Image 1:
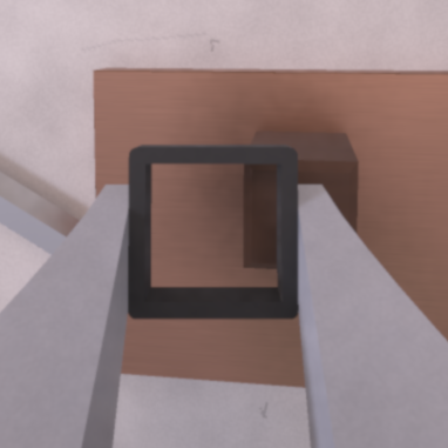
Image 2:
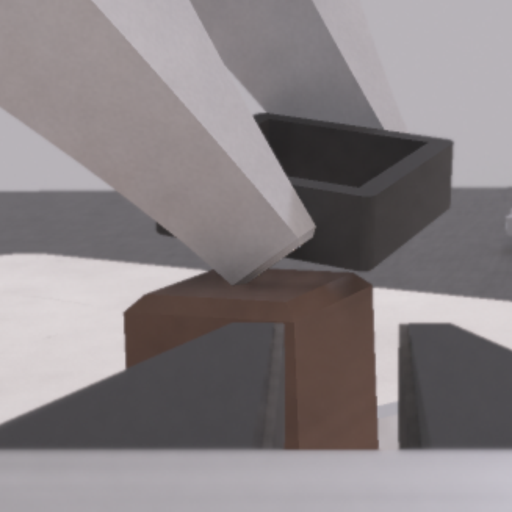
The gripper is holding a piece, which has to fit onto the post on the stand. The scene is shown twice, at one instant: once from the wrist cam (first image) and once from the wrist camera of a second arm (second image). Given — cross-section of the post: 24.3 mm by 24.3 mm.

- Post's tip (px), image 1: [299, 218]
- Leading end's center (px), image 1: [214, 222]
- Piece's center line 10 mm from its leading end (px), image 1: [213, 232]
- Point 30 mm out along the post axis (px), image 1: [299, 275]
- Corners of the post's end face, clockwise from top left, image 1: [252, 170], [349, 173], [347, 267], [251, 262]
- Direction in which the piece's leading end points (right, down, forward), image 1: [0.00, 0.04, 1.00]
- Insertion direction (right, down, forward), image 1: [0.13, -0.09, 0.99]
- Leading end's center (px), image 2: [308, 220]
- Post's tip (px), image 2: [251, 282]
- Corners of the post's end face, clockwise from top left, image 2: [144, 294], [220, 266], [352, 272], [286, 301]
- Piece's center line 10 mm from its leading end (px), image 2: [310, 152]
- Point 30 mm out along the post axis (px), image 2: [242, 54]
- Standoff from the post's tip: 5.7 mm
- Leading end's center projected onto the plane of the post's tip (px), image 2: [309, 260]
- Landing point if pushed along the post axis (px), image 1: [217, 214]
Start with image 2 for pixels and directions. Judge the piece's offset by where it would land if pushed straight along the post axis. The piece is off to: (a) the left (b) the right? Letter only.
b
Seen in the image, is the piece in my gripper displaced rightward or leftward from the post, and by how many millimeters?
Rightward, 8.1 mm
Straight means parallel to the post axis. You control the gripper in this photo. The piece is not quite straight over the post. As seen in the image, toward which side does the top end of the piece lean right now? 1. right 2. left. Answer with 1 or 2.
1
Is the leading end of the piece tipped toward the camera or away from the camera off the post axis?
Away
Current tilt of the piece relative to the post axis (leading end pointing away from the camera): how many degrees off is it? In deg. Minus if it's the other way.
+10
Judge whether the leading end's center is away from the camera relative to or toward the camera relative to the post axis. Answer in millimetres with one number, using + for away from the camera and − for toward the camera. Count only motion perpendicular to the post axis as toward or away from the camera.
+15.5
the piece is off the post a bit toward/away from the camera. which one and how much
away, 15.5 mm
